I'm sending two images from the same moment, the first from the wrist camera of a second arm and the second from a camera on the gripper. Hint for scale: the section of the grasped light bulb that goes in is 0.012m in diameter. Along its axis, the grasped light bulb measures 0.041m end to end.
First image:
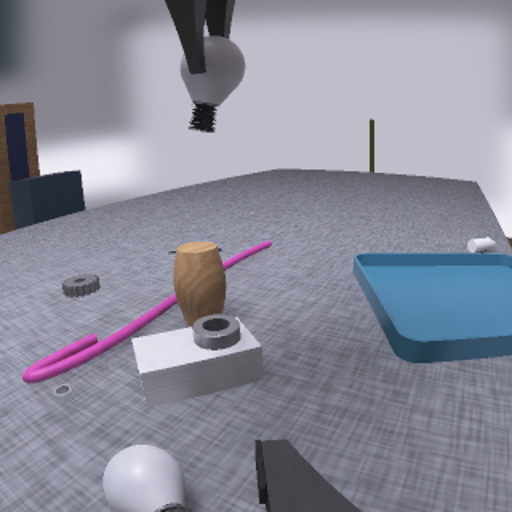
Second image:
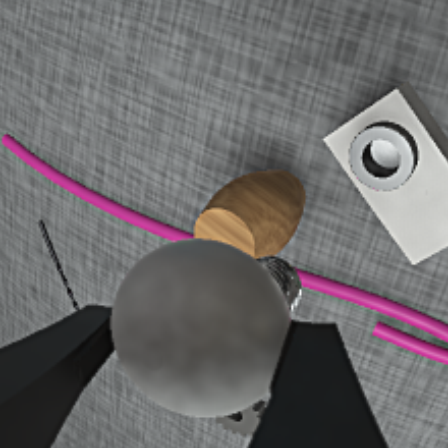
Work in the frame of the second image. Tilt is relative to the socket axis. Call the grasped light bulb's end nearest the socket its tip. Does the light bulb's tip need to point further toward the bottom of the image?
No
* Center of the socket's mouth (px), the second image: [380, 159]
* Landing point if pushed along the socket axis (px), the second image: [384, 159]
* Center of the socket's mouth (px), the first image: [215, 324]
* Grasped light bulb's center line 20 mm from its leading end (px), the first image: [209, 83]
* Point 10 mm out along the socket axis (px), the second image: [373, 167]
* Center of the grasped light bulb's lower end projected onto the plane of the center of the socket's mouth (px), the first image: [215, 325]
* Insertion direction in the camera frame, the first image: [0.05, 0.94, 0.35]
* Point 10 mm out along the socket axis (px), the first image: [214, 305]
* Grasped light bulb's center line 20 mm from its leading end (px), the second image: [225, 314]
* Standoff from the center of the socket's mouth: 89.3 mm
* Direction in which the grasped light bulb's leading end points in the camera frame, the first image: [-0.18, 0.89, 0.42]
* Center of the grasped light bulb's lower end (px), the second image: [273, 284]
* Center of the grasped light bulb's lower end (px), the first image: [201, 130]
